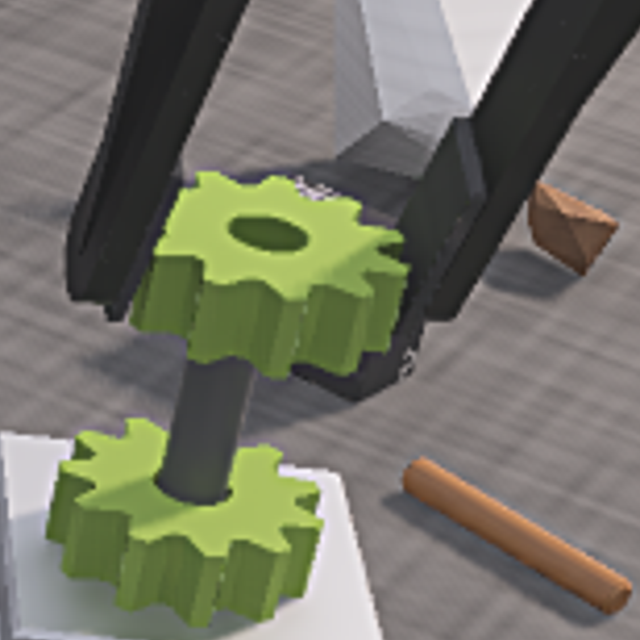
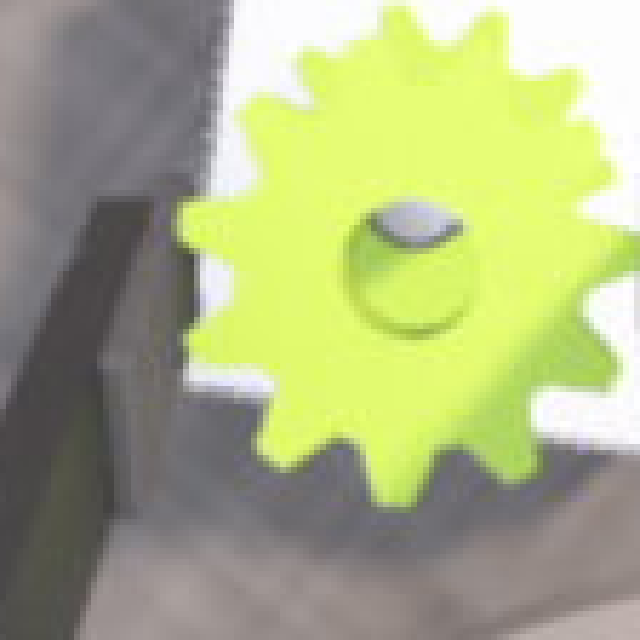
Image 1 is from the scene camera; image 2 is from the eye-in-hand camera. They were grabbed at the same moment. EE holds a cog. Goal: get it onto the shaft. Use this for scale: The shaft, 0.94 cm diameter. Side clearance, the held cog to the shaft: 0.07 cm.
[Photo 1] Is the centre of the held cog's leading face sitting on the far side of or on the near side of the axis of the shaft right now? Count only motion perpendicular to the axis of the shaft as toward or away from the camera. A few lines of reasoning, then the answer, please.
Leading end at (249, 310), shaft at (237, 292)
Gap along the axis ≈ 0.3 mm
Pushed straight on, it lands at (249, 312)
Its miss has a component of 17.1 px to the near side
Scale that way ≈ 3.36 px/mm
Offset = 17.1 / 3.36 = 5.1 mm
Final answer: near side
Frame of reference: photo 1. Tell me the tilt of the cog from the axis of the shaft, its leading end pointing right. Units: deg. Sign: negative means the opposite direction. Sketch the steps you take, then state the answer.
Leading end at (249, 310)
10 mm back along its center line: (265, 243)
If it were straight, that would be at (265, 243)
The difference has a component of 0.1 px left
At about 7.89 px/mm, that's 0.1 / 7.89 = 0.0 mm
Its rear end leans asin(0.0 / 10) = 0° that way
Final answer: 0
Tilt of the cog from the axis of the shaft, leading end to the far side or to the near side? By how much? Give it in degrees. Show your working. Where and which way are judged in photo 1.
If it were straight, the cog would be seen about 64° from end-on
It's seen about 64° from end-on
Its rear end leans 64 - 64 = 0°
Final answer: 0 degrees
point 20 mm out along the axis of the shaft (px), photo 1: (269, 157)
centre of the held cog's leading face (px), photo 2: (417, 261)
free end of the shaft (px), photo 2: (415, 194)
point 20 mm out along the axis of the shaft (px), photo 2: (401, 202)
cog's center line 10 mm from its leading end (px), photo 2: (411, 268)
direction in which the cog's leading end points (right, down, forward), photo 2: [0.00, -0.03, 1.00]
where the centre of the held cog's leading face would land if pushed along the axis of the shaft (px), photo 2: (417, 261)
